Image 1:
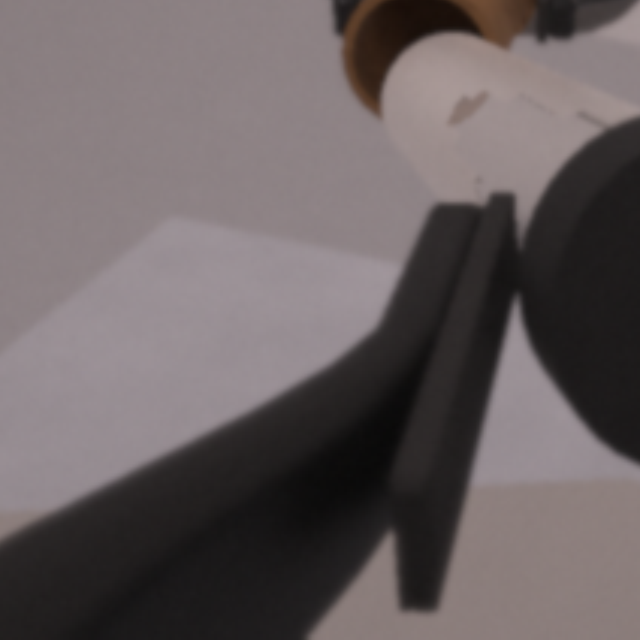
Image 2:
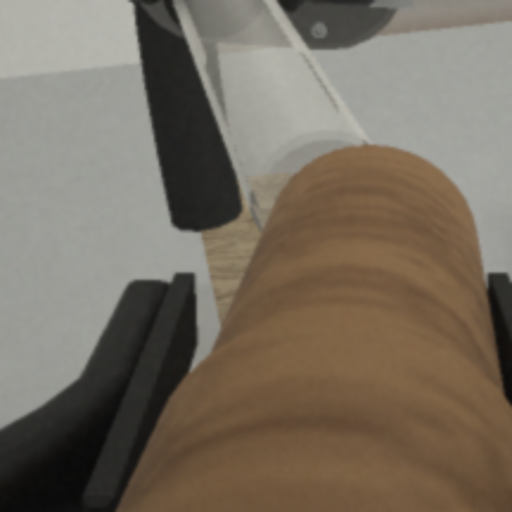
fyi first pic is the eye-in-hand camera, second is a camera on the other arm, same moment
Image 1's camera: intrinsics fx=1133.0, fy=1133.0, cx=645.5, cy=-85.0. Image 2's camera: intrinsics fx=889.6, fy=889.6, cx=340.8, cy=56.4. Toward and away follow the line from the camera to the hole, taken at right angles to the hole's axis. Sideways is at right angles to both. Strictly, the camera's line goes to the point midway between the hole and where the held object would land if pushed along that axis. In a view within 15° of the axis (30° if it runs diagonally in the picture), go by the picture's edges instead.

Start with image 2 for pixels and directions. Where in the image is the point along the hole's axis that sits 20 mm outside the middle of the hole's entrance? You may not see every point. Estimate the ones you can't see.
(378, 186)

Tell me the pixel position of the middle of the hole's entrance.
(371, 246)

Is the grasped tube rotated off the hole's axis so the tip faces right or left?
Right

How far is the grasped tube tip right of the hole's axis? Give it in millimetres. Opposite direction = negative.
-7.5

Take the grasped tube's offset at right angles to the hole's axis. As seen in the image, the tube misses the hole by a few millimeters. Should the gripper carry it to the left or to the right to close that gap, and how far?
To the right, 7.5 mm

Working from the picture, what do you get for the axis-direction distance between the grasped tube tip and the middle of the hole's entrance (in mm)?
16.6 mm

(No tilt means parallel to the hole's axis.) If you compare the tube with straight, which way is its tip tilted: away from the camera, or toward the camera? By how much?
Away from the camera, 9 degrees

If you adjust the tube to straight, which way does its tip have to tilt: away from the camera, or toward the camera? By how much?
Toward the camera, 9 degrees

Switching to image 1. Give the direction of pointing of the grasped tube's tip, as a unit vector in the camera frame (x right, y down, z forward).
[-0.36, 0.00, 0.93]

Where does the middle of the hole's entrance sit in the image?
(420, 57)

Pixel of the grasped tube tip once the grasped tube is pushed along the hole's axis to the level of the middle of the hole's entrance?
(468, 61)

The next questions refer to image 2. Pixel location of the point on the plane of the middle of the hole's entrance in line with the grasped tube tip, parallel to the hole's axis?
(305, 246)

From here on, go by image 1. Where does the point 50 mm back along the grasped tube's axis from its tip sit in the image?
(544, 171)

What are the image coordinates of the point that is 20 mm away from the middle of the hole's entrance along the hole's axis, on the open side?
(389, 104)

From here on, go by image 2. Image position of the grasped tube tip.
(320, 195)

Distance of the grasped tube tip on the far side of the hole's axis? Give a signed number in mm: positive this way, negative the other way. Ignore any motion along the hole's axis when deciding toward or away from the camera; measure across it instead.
1.8

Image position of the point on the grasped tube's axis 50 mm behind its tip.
(247, 51)

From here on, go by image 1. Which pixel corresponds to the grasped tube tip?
(448, 99)
